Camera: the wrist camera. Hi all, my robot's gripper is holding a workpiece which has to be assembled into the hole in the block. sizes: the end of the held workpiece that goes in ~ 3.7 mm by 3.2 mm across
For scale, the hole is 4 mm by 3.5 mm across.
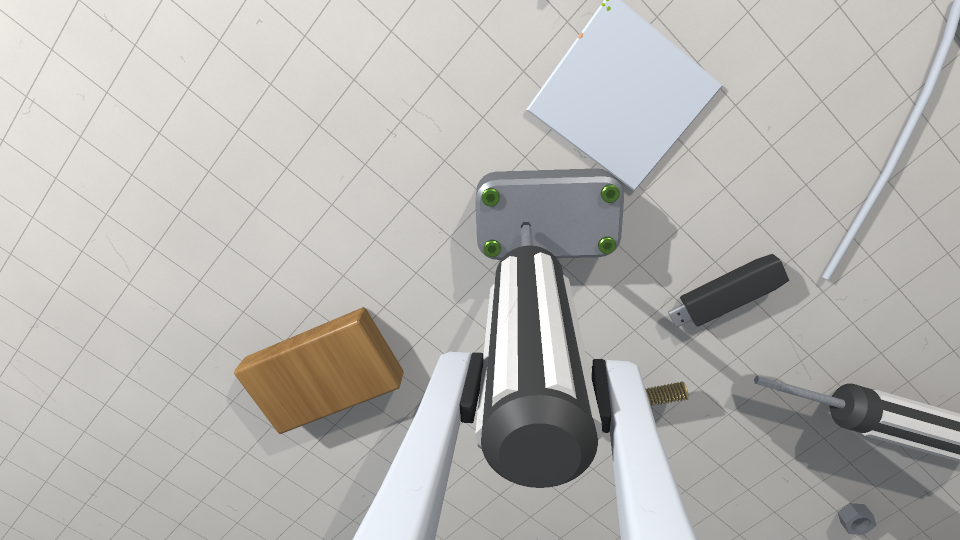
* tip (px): (526, 229)
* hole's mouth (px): (525, 226)
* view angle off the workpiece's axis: 19 deg
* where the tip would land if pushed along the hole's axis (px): (525, 226)
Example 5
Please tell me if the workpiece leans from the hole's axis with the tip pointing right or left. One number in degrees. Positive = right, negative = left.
+2
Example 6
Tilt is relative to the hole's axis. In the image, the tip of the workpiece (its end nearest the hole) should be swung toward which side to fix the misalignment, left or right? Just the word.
left
